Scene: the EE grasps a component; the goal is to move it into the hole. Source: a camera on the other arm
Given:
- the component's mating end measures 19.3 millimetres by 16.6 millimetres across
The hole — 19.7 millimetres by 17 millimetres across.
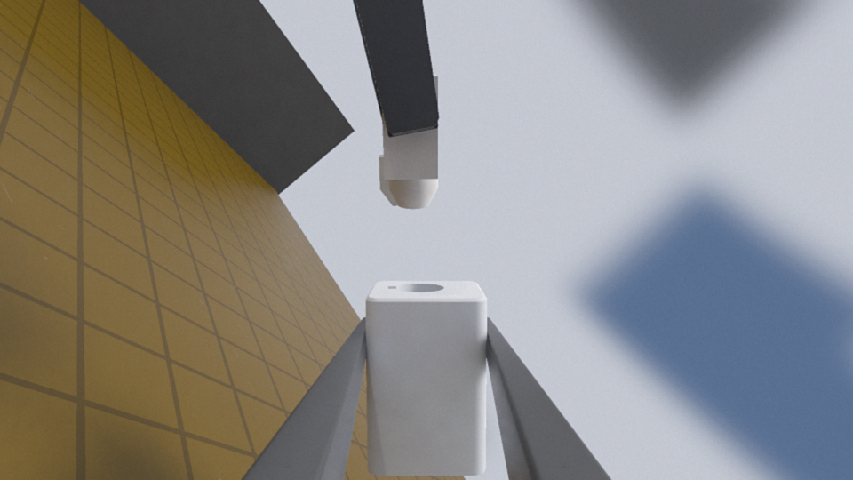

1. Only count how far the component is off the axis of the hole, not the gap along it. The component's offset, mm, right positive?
-2.1 mm
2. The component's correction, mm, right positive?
2.1 mm
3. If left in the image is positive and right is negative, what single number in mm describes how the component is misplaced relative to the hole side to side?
+2.1 mm
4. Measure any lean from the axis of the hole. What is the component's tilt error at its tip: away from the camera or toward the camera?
The tip is off by 16° away from the camera.
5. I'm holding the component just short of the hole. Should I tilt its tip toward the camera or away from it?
Toward the camera.
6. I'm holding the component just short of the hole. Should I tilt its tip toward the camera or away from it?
Toward the camera.
